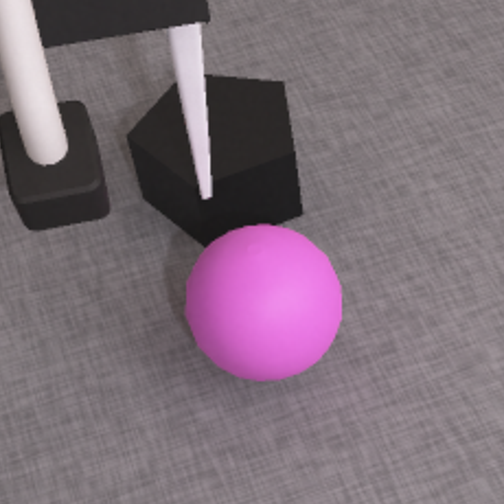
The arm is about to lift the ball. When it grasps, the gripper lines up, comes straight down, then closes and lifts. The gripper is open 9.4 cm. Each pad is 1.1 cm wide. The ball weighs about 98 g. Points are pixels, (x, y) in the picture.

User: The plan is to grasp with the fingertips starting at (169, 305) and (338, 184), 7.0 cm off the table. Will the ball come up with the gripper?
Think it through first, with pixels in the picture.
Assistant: Way in: clear.
Between the pads: nothing. They close 0.2 cm short of it.
Answer: No
